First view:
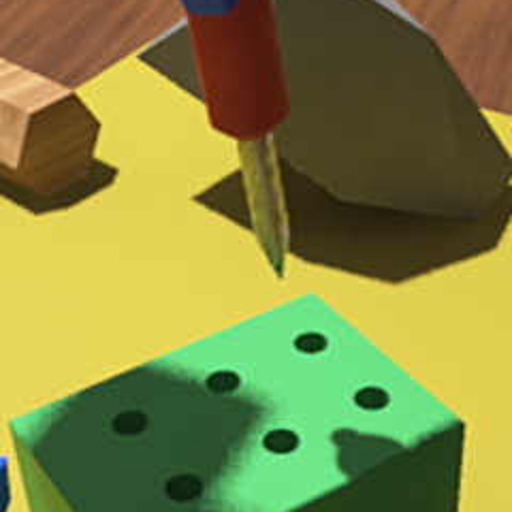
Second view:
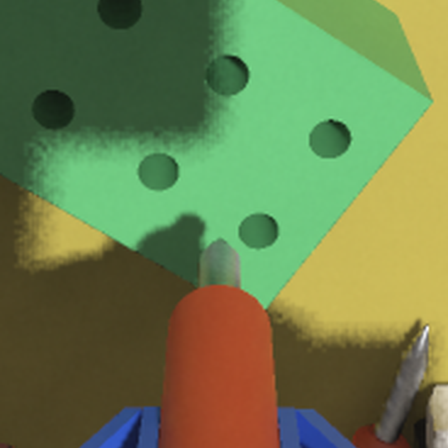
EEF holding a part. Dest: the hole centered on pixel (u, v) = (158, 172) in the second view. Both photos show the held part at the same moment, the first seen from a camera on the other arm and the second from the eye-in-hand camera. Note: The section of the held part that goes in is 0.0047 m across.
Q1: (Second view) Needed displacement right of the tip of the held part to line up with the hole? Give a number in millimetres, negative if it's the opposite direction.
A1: -7

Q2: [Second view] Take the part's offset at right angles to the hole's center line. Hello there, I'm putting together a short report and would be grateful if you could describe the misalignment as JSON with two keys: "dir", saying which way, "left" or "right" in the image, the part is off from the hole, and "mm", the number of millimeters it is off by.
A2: {"dir": "right", "mm": 7}

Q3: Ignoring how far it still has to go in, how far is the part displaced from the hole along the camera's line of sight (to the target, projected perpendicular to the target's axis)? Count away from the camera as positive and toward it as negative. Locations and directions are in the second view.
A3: -2 mm

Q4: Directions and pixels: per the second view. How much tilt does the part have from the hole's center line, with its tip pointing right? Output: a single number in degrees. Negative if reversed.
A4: +2

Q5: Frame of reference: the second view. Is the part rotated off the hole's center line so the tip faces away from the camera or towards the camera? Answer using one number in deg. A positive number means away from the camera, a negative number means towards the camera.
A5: +7

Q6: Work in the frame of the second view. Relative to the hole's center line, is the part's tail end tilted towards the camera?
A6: Yes

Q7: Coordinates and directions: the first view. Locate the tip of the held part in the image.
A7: (280, 277)

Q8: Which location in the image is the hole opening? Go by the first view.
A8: (281, 441)

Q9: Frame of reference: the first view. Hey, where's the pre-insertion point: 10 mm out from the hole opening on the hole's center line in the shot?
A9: (278, 389)

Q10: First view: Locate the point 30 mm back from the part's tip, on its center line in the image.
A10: (242, 78)

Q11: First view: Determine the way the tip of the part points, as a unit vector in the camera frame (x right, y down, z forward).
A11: [0.17, 0.77, 0.62]

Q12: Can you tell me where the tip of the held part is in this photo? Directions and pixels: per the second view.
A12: (219, 239)

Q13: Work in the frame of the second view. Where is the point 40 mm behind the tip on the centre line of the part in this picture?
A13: (219, 402)

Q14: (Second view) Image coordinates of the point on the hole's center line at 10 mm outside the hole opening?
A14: (157, 206)

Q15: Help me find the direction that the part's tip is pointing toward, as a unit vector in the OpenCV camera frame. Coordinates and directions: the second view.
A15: [0.04, -0.41, 0.91]

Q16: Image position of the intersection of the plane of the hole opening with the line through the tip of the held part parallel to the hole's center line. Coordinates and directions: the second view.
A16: (214, 155)

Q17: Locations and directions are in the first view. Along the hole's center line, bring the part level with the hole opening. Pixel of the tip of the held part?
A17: (286, 405)
